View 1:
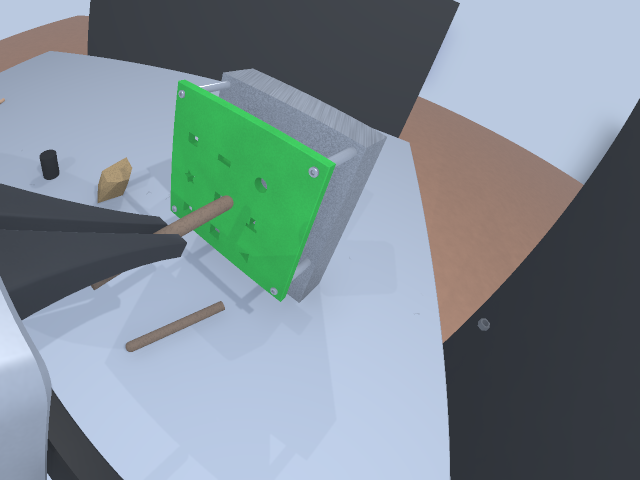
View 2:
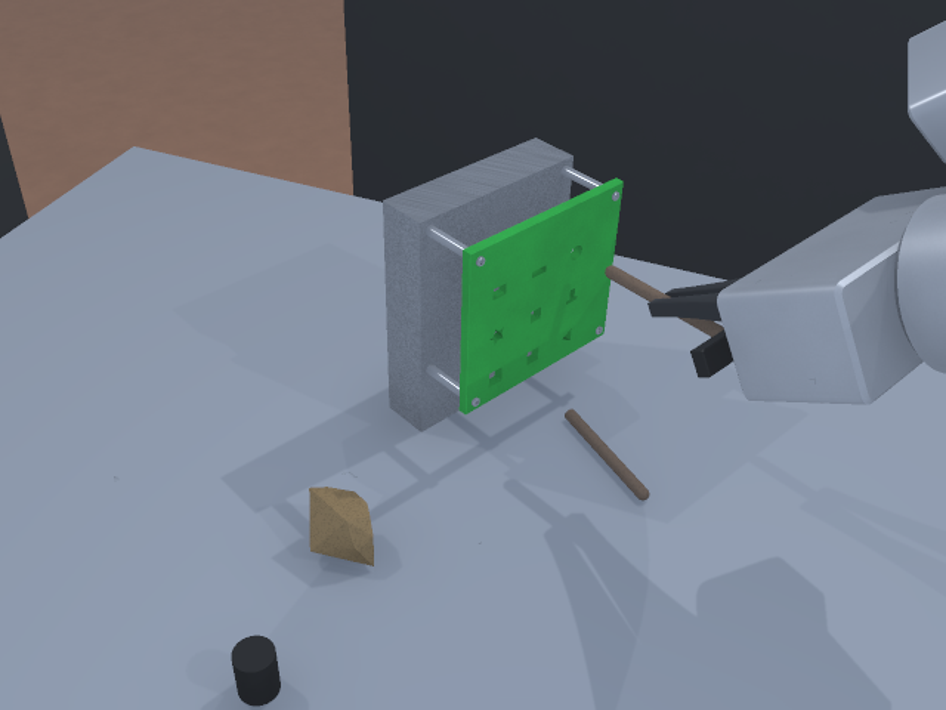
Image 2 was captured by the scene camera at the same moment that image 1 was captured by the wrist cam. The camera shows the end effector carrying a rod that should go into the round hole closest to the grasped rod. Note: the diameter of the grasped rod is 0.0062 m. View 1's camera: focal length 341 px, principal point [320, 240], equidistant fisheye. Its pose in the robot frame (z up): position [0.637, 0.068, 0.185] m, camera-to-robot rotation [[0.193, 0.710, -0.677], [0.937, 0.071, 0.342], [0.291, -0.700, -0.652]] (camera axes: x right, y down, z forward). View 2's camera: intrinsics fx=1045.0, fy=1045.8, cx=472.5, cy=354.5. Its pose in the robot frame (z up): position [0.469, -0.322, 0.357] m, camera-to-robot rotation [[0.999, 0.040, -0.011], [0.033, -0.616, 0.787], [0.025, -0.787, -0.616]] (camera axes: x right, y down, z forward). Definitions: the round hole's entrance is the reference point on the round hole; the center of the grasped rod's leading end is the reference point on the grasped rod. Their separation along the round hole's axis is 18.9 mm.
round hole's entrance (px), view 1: [260, 185]
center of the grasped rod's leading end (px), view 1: [231, 200]
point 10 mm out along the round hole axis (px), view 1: [245, 193]
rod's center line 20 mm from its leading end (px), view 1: [195, 219]
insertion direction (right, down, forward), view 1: [0.53, -0.45, 0.72]
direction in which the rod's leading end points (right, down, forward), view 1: [0.54, -0.45, 0.72]
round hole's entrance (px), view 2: [576, 252]
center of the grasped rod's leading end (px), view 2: [606, 269]
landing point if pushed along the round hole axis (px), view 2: [576, 252]
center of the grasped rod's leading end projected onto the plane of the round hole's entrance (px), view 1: [260, 184]
